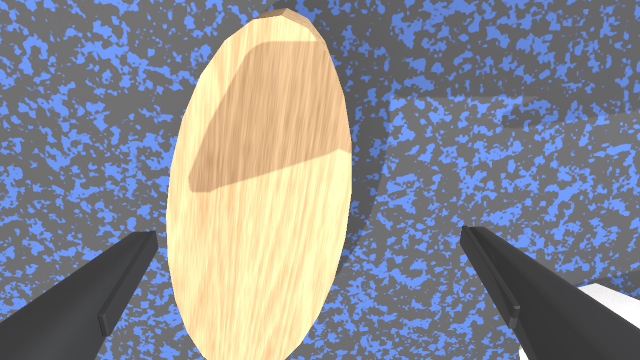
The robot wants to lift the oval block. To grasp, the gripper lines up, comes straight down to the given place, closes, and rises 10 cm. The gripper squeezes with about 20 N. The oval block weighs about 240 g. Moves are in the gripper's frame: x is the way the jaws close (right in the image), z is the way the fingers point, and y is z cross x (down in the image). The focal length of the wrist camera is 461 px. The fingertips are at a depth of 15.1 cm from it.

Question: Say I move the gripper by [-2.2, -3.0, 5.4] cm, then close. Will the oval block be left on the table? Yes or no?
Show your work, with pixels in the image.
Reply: Open fingertips: [131, 107] and [375, 105]
Their height above the table: 2.0 cm
Way in: clear.
The fingers overlap it by 2.5 cm from their tips.
Width at the pads: 6.0 cm
Once gripped, the pads press on it about 15° from head-on.
Weight: about 240 g
Center of mass: [262, 201], 4.2 cm horizontally from the middle of where it's gripped
The pads can hold that.
Answer: No

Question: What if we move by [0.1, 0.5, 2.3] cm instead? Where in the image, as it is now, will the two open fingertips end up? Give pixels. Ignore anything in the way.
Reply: [180, 220] and [443, 216]

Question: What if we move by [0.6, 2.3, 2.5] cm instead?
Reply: [200, 256] and [450, 252]

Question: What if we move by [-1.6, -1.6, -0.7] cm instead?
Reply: [87, 206] and [420, 201]

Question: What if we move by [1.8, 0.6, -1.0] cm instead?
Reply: [207, 271] and [522, 265]

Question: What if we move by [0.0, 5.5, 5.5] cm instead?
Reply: [207, 280] and [412, 276]

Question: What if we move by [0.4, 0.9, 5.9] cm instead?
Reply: [208, 189] and [427, 186]

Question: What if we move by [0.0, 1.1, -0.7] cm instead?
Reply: [156, 279] and [462, 274]

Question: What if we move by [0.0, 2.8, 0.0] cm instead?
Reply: [169, 309] and [450, 303]
